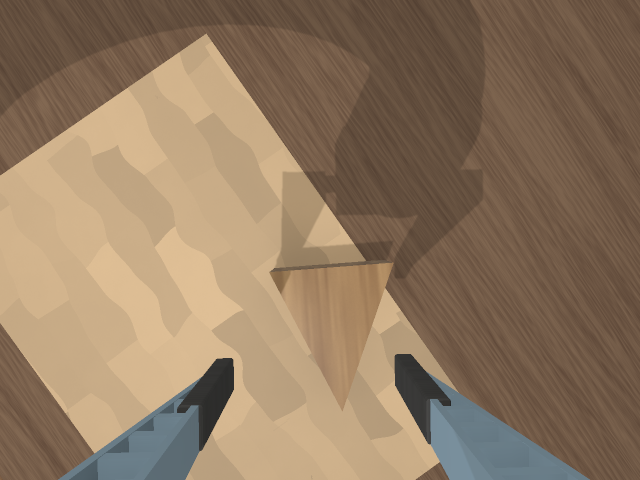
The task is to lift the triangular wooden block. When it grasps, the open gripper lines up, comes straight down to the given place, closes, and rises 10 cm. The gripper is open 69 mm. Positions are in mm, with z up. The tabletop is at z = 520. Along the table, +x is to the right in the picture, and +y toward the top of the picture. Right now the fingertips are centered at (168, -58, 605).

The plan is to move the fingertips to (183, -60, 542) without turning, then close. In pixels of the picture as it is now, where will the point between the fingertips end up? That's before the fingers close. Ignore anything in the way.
(337, 334)

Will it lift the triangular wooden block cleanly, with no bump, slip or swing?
Yes
